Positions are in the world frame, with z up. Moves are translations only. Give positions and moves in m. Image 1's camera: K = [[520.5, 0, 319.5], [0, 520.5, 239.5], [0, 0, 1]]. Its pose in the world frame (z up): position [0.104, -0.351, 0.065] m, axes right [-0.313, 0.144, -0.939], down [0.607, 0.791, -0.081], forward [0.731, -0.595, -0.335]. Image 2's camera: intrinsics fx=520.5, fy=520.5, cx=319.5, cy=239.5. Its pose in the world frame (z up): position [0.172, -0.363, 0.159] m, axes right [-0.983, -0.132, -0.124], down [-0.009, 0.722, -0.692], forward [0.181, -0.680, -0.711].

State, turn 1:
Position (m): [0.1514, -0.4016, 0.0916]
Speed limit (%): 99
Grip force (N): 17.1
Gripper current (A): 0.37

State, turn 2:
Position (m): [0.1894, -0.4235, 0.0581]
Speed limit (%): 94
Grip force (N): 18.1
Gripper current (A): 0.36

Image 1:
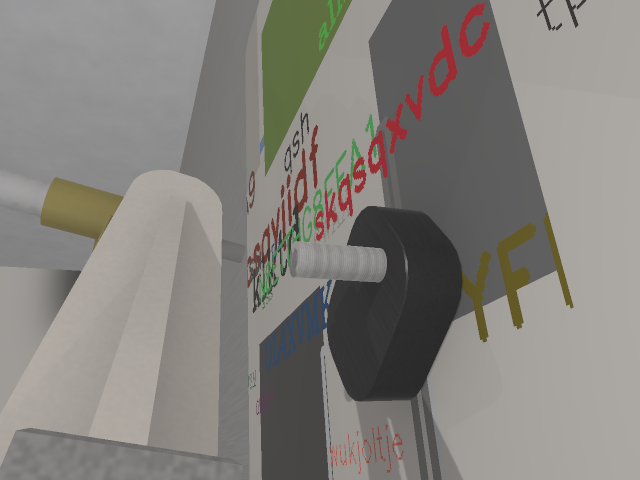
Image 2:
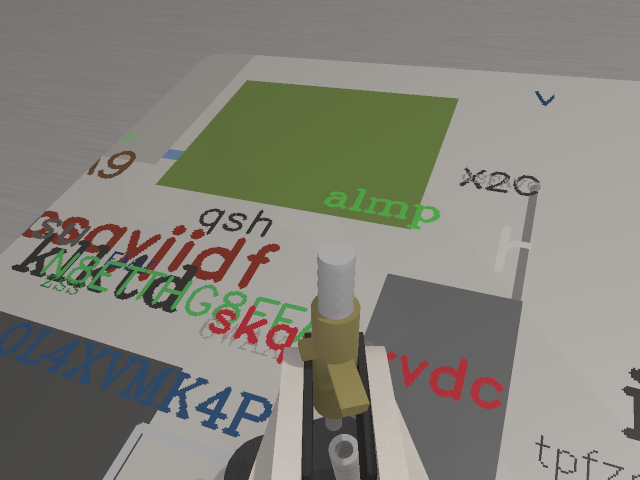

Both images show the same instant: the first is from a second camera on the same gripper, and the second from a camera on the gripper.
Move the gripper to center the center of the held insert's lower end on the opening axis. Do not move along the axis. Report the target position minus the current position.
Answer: [-0.0016, 0.0014, 0.0000]

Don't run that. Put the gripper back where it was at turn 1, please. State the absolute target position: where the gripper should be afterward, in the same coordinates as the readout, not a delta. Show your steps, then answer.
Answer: Now at [0.1894, -0.4235, 0.0581]
Move by [-0.0380, 0.0219, 0.0335]
x: 0.1894 - 0.0380 = 0.1514
y: -0.4235 + 0.0219 = -0.4016
z: 0.0581 + 0.0335 = 0.0916
Answer: [0.1514, -0.4016, 0.0916]

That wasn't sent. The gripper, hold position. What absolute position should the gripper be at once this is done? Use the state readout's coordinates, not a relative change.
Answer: [0.1894, -0.4235, 0.0581]
